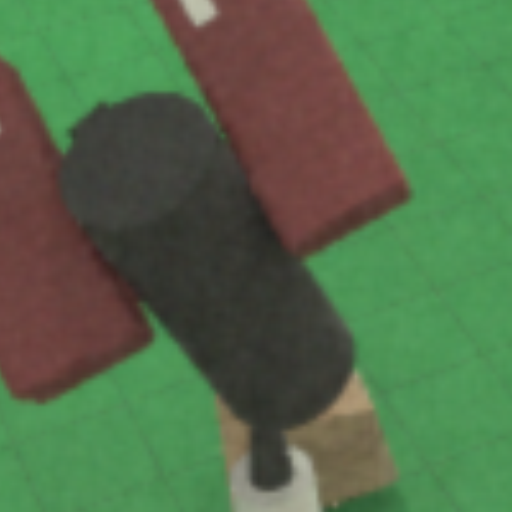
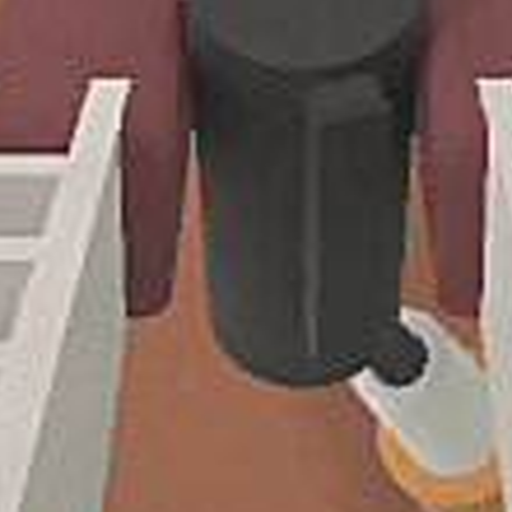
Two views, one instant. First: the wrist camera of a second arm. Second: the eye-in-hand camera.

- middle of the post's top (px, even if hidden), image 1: (260, 397)
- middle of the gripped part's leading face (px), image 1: (289, 368)
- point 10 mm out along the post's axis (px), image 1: (248, 312)
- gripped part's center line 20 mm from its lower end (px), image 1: (202, 248)
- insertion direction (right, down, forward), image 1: [0.00, 0.81, 0.58]
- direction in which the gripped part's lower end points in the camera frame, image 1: [0.23, 0.60, 0.77]
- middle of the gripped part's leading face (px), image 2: (303, 304)
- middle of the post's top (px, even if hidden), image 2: (356, 310)
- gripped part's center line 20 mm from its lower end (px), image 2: (303, 120)
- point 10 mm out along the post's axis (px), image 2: (307, 253)
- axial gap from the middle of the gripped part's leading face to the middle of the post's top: 2.3 mm
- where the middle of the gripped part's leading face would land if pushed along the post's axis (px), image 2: (314, 316)
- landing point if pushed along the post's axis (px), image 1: (291, 387)
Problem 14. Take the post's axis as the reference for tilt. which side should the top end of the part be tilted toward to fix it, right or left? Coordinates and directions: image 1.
right
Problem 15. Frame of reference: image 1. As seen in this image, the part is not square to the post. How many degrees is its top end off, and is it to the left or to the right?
16 degrees, to the left
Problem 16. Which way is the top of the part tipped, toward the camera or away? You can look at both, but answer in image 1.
toward
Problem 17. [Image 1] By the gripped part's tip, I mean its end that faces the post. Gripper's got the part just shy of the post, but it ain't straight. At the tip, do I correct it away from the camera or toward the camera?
Toward
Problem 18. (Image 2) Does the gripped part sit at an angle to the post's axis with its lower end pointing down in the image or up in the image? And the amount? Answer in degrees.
10° down
